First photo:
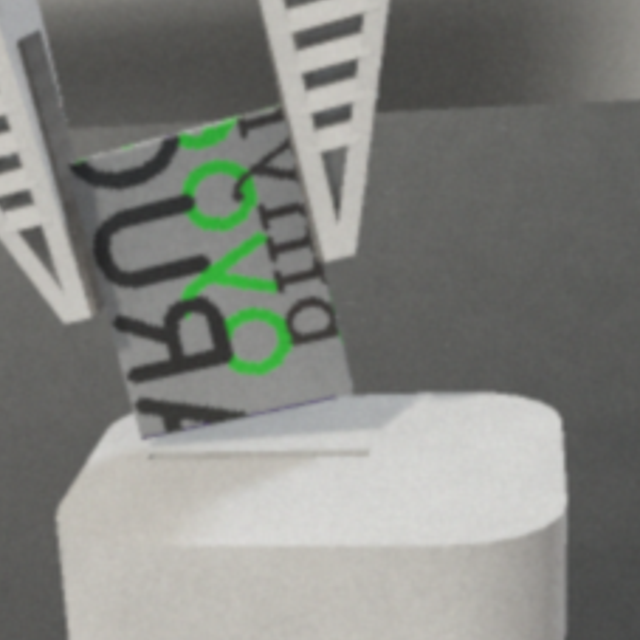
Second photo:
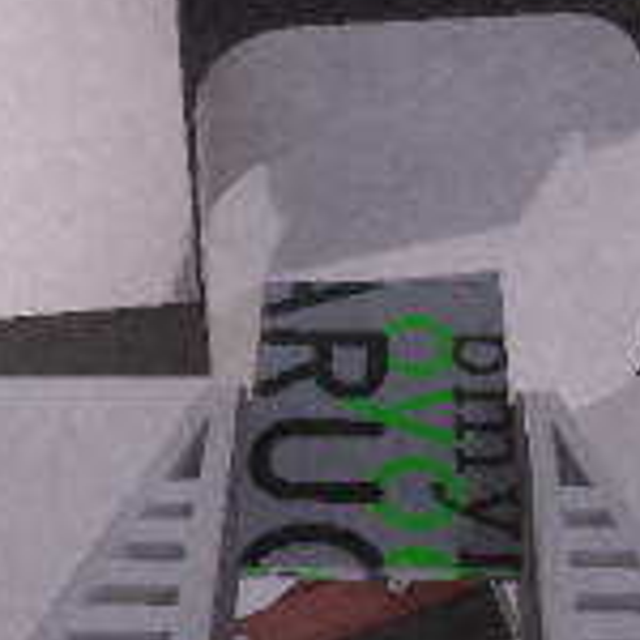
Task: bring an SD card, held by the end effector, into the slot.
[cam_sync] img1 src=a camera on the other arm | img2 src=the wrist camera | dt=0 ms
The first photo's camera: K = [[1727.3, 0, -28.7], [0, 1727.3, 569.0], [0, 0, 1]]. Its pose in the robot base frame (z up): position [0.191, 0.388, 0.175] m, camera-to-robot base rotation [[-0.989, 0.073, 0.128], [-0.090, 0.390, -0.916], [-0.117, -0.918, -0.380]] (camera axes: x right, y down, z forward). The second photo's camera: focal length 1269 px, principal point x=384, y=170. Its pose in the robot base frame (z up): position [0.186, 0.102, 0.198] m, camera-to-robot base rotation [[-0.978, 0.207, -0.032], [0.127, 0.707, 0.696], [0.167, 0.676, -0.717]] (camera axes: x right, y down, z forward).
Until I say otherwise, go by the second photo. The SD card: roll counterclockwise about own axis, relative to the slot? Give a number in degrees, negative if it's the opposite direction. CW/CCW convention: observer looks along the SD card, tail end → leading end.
+3
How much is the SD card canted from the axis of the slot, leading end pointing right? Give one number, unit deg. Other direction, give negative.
+10
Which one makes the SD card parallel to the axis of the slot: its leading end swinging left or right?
Left
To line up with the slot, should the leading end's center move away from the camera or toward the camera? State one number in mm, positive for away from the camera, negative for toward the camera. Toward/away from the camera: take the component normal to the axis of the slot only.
+4
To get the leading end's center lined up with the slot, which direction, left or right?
Right
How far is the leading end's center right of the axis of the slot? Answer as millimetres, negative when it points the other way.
-1
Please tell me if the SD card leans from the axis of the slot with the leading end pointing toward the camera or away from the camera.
Away
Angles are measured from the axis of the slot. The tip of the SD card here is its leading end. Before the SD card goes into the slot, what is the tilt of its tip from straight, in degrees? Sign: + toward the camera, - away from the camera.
-3°
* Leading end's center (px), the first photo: x=245, y=415
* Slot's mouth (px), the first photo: x=257, y=454
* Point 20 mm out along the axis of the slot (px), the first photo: x=247, y=277
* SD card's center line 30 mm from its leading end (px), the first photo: x=179, y=153
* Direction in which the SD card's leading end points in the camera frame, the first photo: [0.28, 0.91, 0.31]
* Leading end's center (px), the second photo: x=382, y=288
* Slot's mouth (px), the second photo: x=390, y=287
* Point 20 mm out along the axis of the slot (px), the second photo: x=426, y=444
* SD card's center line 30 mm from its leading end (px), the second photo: x=378, y=552
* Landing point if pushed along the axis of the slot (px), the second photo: x=377, y=264
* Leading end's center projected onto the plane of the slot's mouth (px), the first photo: x=247, y=443
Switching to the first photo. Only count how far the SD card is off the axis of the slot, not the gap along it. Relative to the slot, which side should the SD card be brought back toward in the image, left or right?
Right
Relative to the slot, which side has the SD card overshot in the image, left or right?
Left
